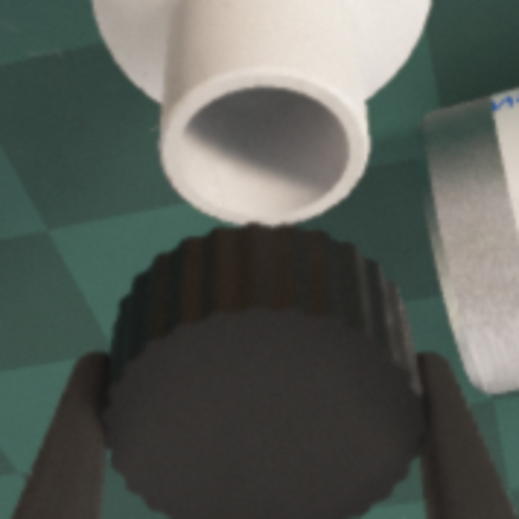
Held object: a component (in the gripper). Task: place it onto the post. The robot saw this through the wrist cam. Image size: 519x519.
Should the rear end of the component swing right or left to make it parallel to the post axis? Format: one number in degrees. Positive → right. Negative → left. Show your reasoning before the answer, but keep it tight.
Leading end at [261, 344]
10 mm back along its center line: [263, 417]
If it were straight, that would be at [262, 431]
The difference has a component of 1.1 px right
At about 11.26 px/mm, that's 1.1 / 11.26 = 0.1 mm
Its rear end leans asin(0.1 / 10) = 1° that way, so its leading end points left
=> -1

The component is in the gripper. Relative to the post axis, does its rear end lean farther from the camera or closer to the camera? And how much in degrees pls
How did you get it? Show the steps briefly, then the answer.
Leading end at [261, 344]
10 mm back along its center line: [263, 417]
If it were straight, that would be at [262, 431]
The difference has a component of 12.3 px closer to the camera
At about 6.57 px/mm, that's 12.3 / 6.57 = 1.9 mm
Its rear end leans asin(1.9 / 10) = 11° that way, so its leading end points farther from the camera
=> 11° closer

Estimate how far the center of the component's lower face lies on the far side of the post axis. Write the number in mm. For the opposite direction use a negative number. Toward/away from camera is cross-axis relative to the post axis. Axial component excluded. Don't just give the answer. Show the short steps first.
Leading end at [261, 344], post at [264, 154]
Gap along the axis ≈ 20.2 mm
Pushed straight on, it lands at [259, 195]
Its miss has a component of 41.1 px farther from the camera
Scale that way ≈ 7.2 px/mm
Offset = 41.1 / 7.2 = 5.7 mm
=> 5.7
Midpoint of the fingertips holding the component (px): [262, 366]
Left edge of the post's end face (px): [163, 156]
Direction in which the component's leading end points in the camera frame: [-0.01, -0.65, 0.76]
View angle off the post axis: 42°
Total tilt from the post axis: 11°
